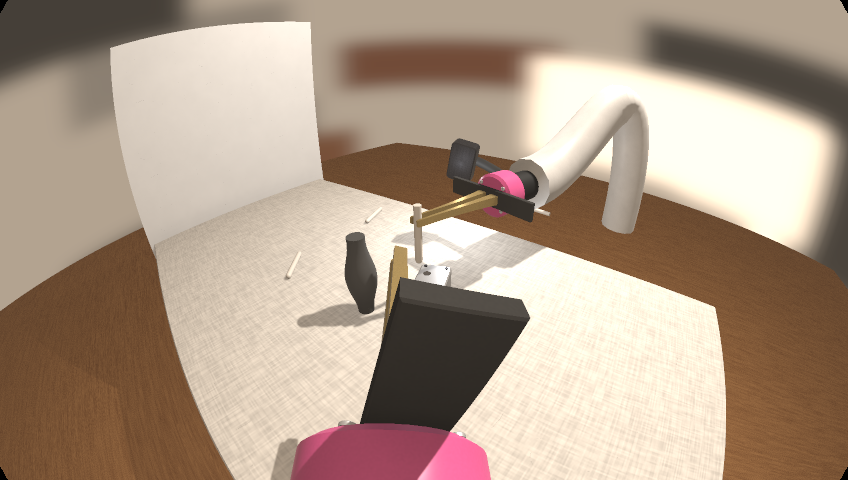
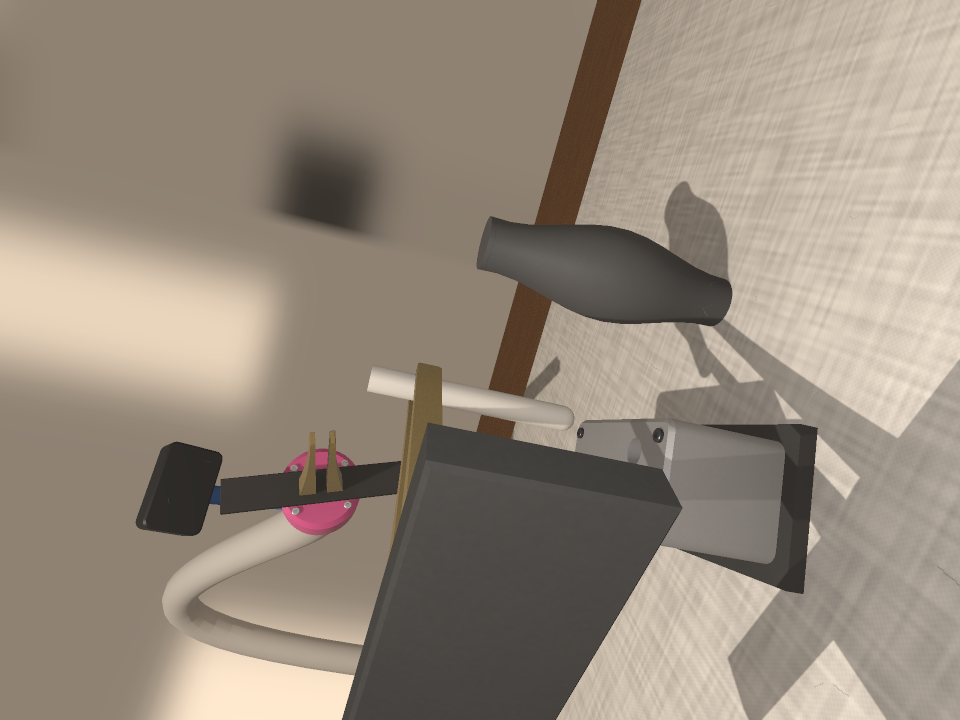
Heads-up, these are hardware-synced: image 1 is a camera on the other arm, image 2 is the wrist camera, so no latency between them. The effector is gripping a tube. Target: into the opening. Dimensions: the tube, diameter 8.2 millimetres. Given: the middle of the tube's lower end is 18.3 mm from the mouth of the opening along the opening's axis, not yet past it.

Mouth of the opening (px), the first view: (426, 273)
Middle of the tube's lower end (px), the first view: (419, 262)
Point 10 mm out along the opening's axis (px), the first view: (426, 265)
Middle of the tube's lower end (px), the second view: (573, 420)
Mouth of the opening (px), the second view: (634, 451)
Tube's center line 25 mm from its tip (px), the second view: (499, 405)
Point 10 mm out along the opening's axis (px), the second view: (604, 445)
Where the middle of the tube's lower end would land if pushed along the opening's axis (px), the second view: (624, 431)
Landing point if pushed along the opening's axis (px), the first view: (419, 276)
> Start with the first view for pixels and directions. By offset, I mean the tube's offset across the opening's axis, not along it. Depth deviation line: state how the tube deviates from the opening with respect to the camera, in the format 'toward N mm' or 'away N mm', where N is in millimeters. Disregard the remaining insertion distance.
toward 6.1 mm
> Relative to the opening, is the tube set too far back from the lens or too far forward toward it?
Too far forward toward the lens, 6.1 mm.
